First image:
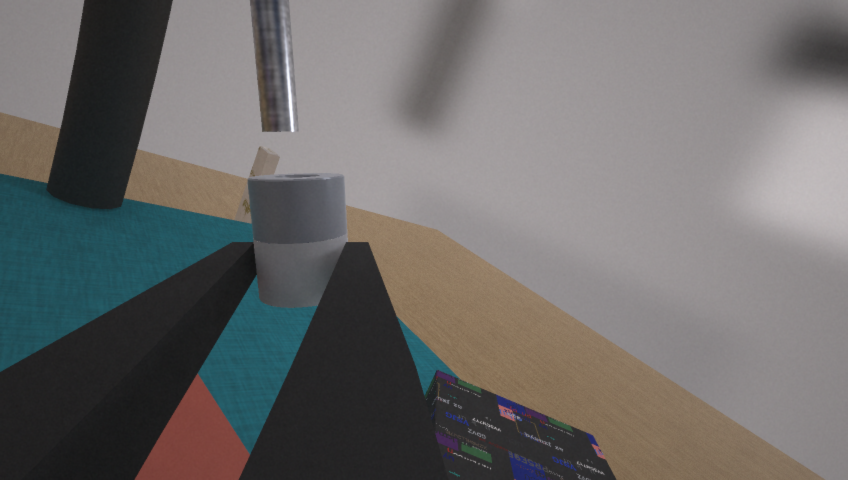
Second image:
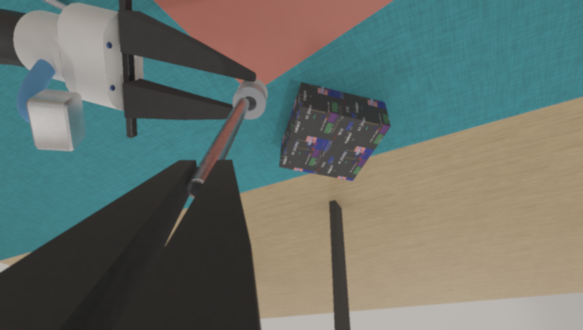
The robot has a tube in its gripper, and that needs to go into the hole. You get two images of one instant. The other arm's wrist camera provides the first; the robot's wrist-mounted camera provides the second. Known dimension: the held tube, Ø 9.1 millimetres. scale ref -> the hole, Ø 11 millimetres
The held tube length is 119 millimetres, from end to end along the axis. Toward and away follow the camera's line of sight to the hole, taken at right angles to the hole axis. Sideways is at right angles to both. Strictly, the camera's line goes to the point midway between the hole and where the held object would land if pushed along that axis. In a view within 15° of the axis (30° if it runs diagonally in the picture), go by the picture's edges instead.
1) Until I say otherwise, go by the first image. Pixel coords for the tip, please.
[280, 131]
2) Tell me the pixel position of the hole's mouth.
[297, 175]
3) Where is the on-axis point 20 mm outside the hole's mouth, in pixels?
[291, 99]
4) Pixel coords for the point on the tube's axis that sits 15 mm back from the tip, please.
[275, 70]
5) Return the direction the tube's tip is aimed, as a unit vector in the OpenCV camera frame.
[0.01, 0.97, 0.24]
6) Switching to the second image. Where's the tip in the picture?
[243, 103]
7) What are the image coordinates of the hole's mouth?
[249, 103]
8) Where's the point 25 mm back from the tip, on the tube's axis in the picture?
[237, 114]
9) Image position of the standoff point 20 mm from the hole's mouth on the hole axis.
[246, 111]
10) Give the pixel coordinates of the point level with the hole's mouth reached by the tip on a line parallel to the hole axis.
[245, 99]
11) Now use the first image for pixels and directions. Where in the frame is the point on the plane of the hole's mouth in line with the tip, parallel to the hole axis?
[284, 177]
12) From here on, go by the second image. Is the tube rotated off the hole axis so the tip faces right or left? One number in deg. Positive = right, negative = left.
+1
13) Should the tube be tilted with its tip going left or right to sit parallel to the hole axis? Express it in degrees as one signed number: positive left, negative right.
+1
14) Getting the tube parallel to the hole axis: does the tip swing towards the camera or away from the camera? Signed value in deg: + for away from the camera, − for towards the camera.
+1
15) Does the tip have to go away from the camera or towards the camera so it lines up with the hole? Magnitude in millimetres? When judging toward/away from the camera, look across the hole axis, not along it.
2 mm away
